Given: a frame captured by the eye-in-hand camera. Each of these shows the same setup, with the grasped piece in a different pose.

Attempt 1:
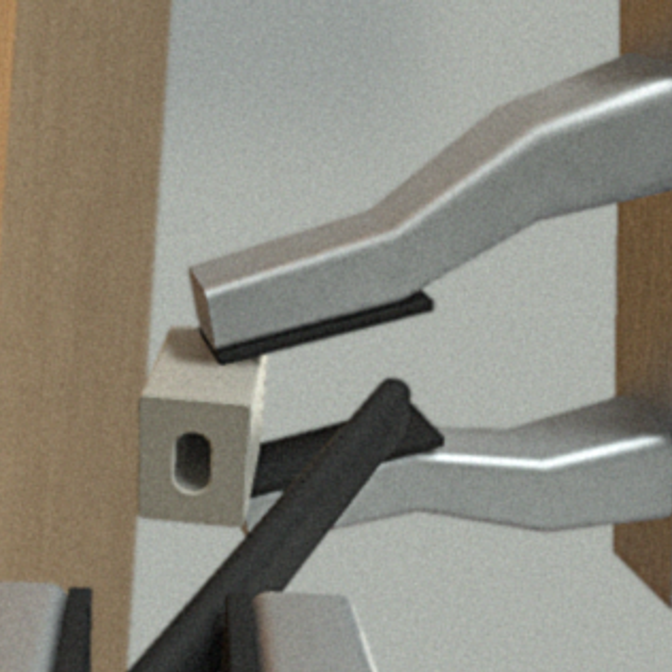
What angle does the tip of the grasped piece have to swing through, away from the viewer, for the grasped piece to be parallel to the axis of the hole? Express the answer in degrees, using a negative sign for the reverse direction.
3
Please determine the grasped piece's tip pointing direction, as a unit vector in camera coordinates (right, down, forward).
[0.47, -0.44, 0.76]

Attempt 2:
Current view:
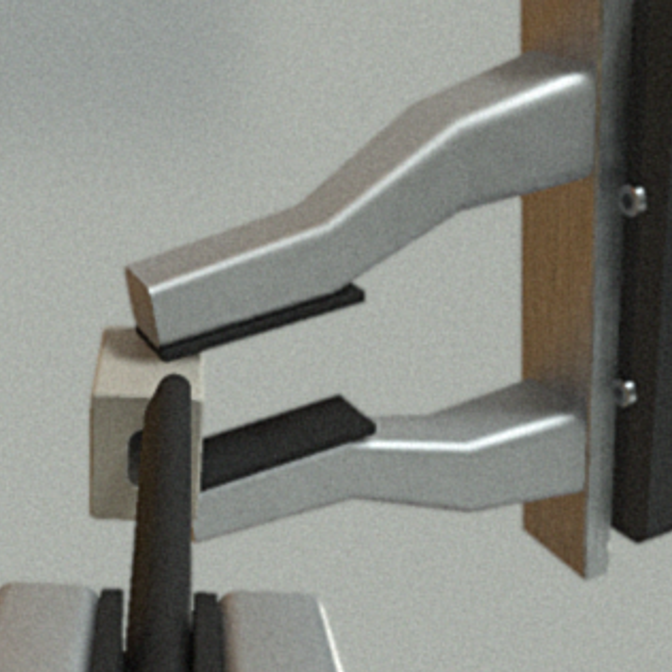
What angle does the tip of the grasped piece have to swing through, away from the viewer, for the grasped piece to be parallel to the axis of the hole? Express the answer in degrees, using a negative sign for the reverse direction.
0
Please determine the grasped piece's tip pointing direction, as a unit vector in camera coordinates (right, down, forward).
[0.02, -0.46, 0.89]

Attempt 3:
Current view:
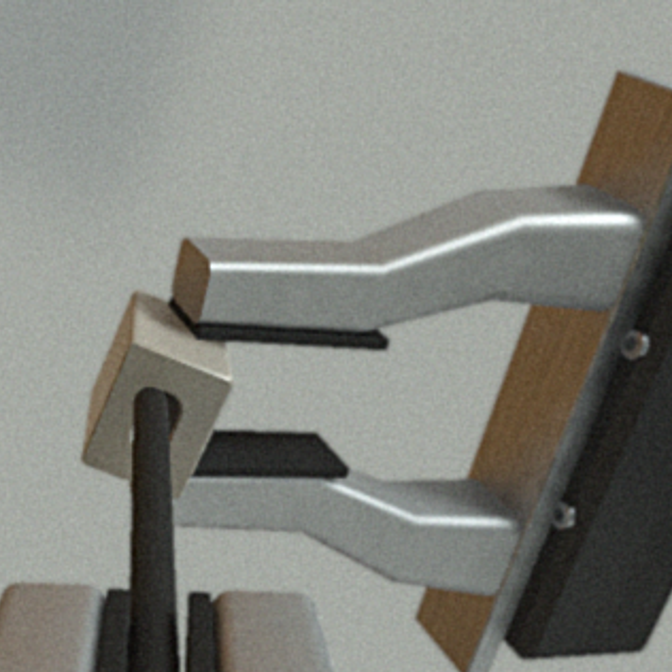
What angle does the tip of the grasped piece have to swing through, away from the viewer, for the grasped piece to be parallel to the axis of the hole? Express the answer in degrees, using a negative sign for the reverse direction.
1
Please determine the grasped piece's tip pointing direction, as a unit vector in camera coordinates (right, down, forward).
[-0.02, -0.43, 0.90]

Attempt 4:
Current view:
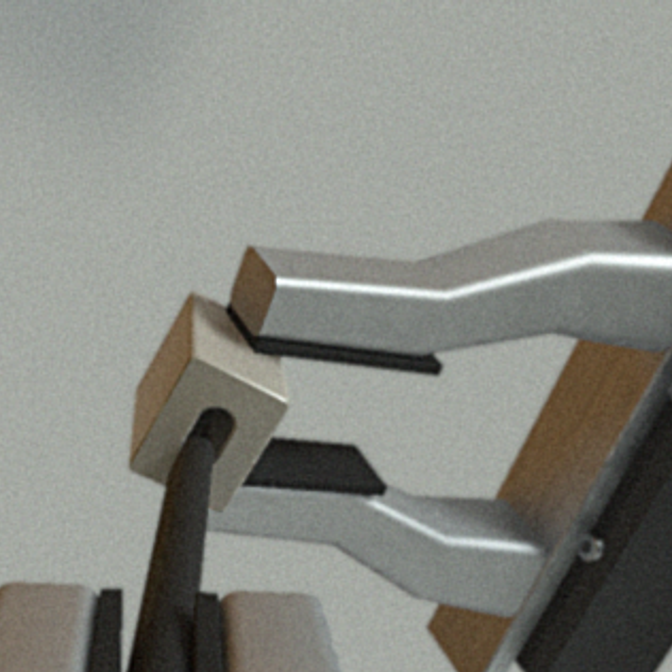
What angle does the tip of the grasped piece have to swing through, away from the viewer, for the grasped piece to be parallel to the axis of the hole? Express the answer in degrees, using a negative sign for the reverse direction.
-9
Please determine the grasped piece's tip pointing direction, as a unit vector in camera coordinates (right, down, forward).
[0.06, -0.31, 0.95]

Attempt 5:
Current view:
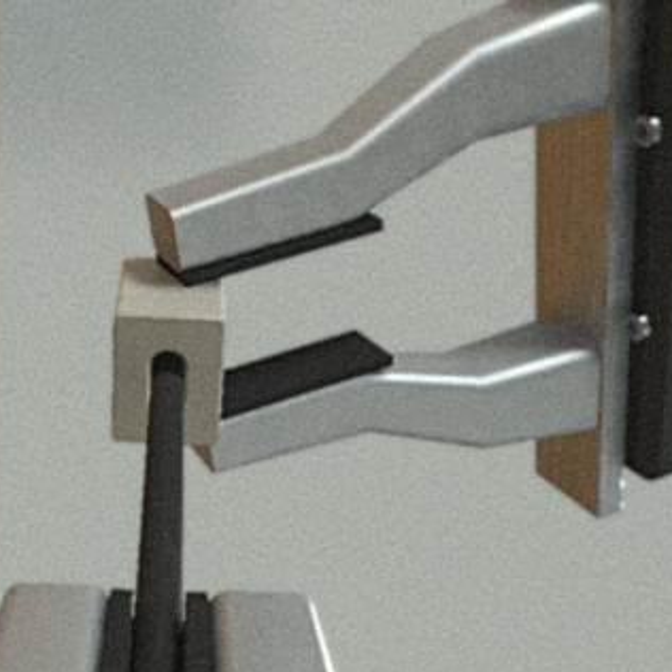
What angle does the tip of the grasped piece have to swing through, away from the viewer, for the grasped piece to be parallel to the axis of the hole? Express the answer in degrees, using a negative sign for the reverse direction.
0
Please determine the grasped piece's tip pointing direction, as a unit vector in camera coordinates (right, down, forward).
[0.01, -0.46, 0.89]

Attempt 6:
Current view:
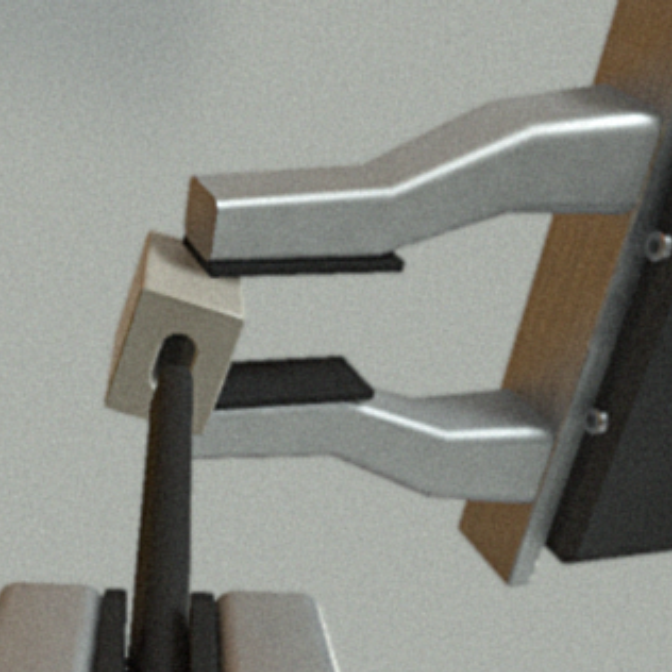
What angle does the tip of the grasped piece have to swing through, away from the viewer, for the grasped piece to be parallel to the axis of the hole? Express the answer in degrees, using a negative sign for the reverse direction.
0
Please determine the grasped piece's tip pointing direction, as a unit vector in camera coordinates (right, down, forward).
[0.02, -0.48, 0.88]
